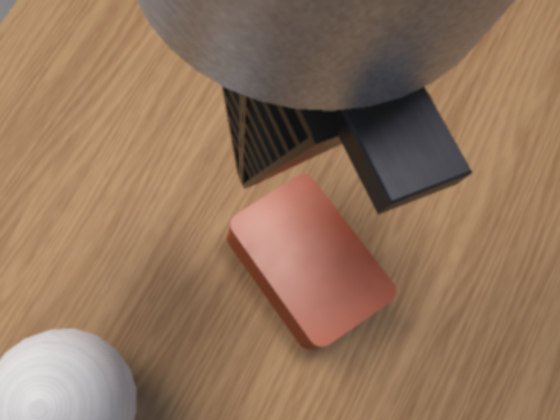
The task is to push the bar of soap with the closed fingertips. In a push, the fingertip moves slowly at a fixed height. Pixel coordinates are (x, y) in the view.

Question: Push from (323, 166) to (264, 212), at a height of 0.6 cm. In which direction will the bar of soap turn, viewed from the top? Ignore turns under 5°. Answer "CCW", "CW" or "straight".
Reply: CCW
